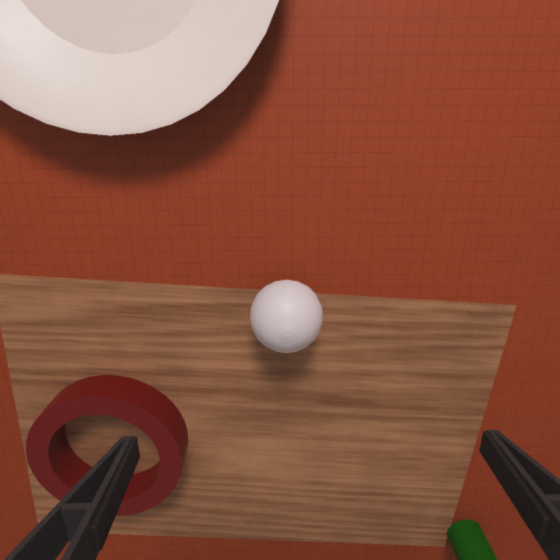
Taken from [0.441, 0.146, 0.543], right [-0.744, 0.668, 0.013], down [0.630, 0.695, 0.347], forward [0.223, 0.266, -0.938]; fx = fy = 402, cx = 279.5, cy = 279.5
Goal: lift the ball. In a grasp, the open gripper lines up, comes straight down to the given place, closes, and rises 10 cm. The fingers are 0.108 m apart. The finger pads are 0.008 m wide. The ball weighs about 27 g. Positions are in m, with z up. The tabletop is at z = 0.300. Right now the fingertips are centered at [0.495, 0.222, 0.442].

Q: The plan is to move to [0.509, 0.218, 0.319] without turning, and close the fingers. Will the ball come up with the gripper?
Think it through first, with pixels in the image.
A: Open fingertips: [182, 307] and [360, 304]
Their height above the table: 0.019 m
Way in: clear.
The fingers overlap it by 0.025 m from their tips.
Width at the pads: 0.043 m
Once gripped, the pads press on it about 10° from head-on.
Weight: about 27 g
Center of mass: [286, 316], 0.006 m horizontally from the middle of where it's gripped
The pads can hold that.
Answer: Yes
